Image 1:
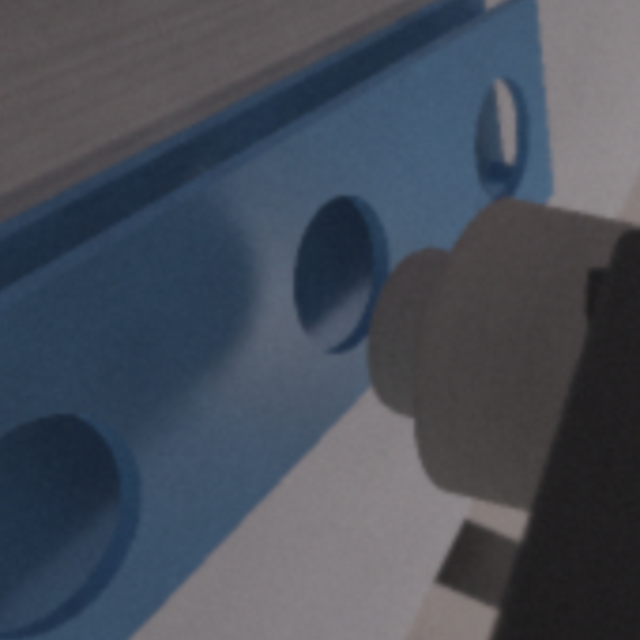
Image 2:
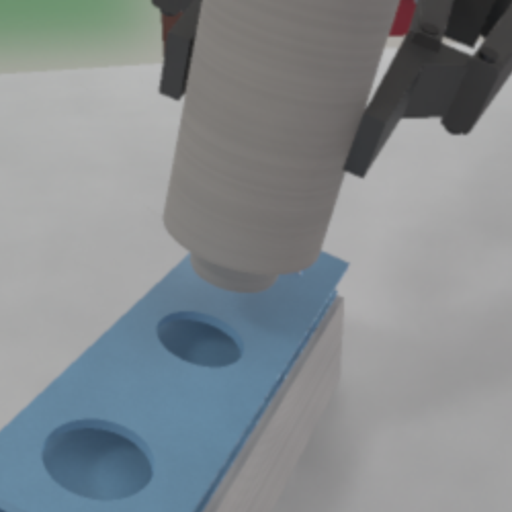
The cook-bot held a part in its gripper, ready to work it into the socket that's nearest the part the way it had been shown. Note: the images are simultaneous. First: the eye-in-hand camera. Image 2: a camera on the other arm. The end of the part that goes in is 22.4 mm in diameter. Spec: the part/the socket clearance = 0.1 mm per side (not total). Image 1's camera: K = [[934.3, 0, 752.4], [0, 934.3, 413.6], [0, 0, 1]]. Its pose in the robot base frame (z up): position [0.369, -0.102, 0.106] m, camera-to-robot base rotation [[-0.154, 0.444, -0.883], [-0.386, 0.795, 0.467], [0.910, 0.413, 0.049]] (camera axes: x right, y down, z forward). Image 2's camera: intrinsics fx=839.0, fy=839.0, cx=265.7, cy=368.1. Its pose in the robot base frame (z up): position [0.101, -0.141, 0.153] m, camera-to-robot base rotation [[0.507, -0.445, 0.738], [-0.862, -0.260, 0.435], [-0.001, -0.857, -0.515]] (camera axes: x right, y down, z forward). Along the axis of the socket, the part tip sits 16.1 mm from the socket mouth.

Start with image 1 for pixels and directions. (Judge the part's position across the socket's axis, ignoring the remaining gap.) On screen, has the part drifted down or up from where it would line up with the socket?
Down

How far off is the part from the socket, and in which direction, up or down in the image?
5.8 mm down

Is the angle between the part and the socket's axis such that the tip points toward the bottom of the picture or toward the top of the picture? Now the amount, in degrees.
up, 3°

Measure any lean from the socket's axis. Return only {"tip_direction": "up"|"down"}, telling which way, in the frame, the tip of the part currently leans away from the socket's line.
{"tip_direction": "up"}

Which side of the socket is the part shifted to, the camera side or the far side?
The camera side, 8.3 mm.

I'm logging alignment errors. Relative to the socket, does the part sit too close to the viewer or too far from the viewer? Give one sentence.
It sits too close to the viewer.

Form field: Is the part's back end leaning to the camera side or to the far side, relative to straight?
The back end leans 2° to the far side.

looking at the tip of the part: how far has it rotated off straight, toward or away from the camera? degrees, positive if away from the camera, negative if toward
-2°
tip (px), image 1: [412, 330]
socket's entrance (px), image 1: [345, 275]
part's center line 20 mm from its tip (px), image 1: [556, 362]
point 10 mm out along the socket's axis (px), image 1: [409, 286]
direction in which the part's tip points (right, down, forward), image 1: [-0.97, -0.22, 0.11]
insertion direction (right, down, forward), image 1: [-0.97, -0.18, 0.15]
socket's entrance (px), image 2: [200, 338]
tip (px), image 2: [233, 269]
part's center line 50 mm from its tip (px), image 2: [282, 71]
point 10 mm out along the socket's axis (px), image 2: [211, 306]
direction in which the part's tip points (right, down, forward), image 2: [-0.23, 0.78, 0.58]
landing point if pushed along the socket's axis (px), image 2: [216, 320]
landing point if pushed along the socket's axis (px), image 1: [302, 310]
